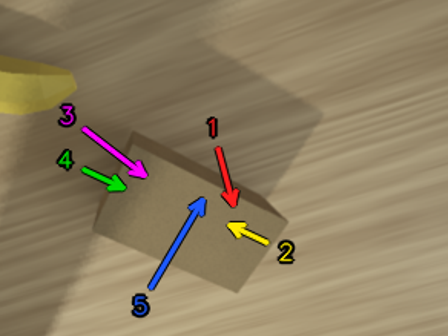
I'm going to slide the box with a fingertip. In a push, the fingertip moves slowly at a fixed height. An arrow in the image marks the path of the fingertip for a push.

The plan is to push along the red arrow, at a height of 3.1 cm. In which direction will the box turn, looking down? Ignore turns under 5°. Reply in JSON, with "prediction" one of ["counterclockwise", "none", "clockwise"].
{"prediction": "clockwise"}
